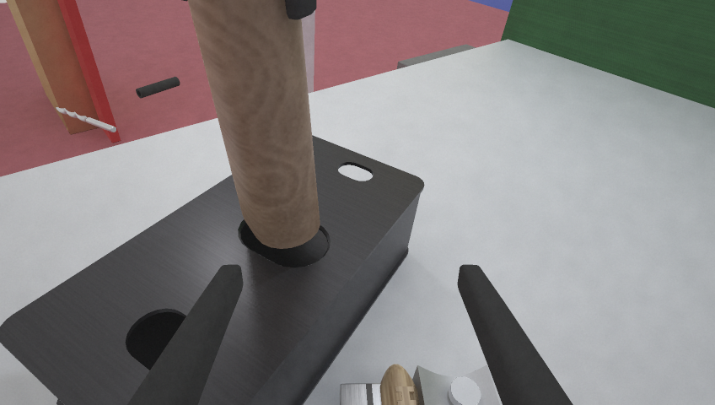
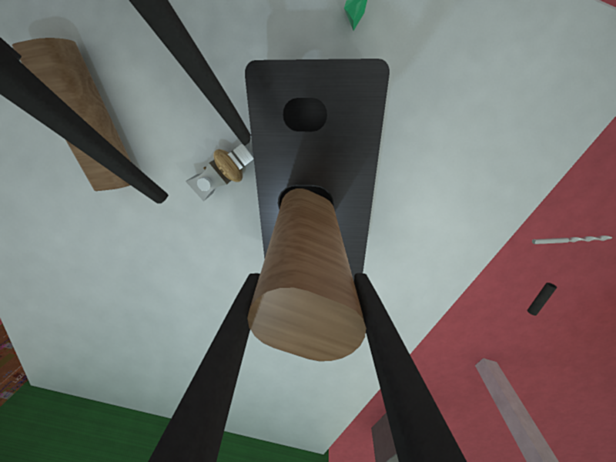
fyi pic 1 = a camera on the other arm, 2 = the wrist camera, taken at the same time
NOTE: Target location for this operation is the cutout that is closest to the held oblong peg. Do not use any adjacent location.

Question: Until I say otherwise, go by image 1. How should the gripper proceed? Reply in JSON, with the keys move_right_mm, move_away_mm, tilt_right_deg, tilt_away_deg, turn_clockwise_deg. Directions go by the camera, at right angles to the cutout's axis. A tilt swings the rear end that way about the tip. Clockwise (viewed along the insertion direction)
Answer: {"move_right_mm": 1.3, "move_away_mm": -2.7, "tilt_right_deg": 6, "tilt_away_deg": 0, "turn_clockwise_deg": -25}
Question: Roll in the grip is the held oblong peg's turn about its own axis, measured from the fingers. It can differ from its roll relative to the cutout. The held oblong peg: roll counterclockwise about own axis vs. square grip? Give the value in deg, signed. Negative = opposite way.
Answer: -25
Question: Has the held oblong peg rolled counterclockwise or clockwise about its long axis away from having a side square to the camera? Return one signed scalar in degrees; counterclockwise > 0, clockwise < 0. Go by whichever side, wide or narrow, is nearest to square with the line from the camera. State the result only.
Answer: 19
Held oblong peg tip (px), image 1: x=280, y=216
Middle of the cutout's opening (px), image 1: x=284, y=235
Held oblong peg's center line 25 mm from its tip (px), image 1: x=272, y=170
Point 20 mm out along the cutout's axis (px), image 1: x=282, y=201
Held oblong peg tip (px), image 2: x=308, y=210
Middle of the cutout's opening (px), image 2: x=305, y=204
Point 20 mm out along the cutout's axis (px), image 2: x=303, y=215
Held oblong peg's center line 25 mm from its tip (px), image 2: x=308, y=224
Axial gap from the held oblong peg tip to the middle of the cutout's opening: 9.4 mm
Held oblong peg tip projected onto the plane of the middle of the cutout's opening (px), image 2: x=308, y=205
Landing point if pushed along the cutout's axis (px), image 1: x=281, y=231
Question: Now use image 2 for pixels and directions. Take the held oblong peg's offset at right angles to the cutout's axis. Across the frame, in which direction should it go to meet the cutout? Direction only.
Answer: left
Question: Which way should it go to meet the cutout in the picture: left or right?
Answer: Left
